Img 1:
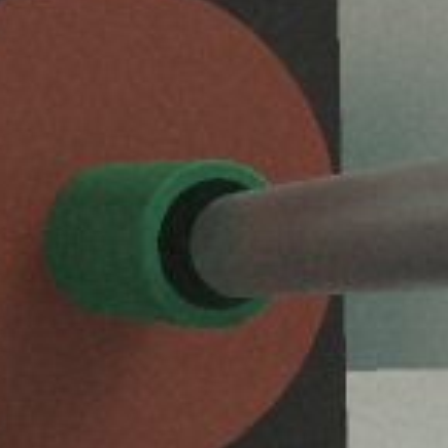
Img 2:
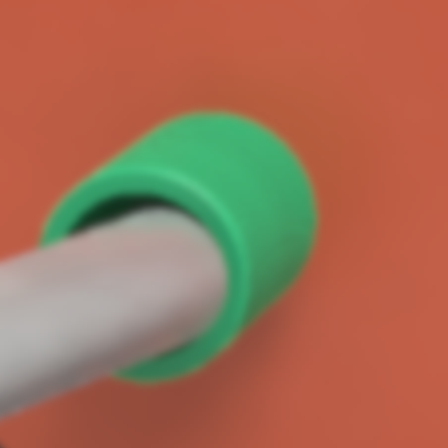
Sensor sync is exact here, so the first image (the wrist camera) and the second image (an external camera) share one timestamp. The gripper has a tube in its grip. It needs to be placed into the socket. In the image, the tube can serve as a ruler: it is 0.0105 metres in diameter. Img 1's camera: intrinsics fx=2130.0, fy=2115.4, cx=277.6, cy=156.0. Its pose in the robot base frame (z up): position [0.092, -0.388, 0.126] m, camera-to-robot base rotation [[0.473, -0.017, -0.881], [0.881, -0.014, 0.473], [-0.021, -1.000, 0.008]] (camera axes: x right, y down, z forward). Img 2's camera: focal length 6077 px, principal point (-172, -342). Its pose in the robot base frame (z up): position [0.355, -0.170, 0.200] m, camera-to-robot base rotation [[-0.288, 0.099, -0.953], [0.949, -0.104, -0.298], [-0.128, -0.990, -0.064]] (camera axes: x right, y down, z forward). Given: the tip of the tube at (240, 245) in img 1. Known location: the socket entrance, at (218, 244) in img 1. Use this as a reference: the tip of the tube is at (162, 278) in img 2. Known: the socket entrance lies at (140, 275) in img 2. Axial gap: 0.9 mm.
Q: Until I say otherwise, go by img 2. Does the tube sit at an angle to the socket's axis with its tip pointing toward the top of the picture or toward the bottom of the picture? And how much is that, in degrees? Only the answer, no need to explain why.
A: 3 deg down
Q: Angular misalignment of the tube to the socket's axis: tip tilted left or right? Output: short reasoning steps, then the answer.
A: Tip at (162, 278)
20 mm back along its center line: (63, 316)
If it were straight, that would be at (99, 330)
The difference has a component of 36.8 px left
At about 13.03 px/mm, that's 36.8 / 13.03 = 2.8 mm
Its rear end leans asin(2.8 / 20) = 8° that way, so its tip points right
Final answer: right
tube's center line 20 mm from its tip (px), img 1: (313, 237)
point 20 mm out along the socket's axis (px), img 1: (316, 248)
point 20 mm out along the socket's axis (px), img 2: (76, 327)
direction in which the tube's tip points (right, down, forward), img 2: [0.42, -0.05, 0.91]
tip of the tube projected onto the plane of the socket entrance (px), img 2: (165, 275)
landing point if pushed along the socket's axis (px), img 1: (236, 245)
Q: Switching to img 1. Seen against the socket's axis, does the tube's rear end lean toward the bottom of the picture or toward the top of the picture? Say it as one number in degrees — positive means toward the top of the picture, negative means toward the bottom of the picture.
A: 3
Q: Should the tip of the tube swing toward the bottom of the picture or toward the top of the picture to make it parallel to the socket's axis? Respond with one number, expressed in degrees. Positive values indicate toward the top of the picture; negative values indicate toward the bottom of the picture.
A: 3
